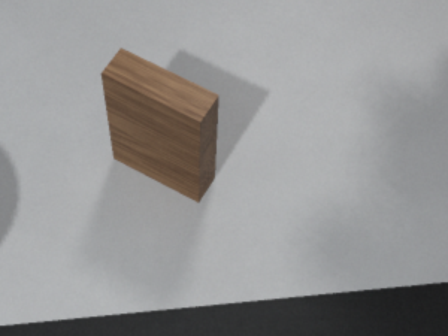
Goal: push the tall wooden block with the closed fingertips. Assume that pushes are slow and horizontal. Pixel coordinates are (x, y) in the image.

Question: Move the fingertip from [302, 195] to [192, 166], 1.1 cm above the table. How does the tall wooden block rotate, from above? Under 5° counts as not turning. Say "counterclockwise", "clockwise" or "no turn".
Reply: no turn
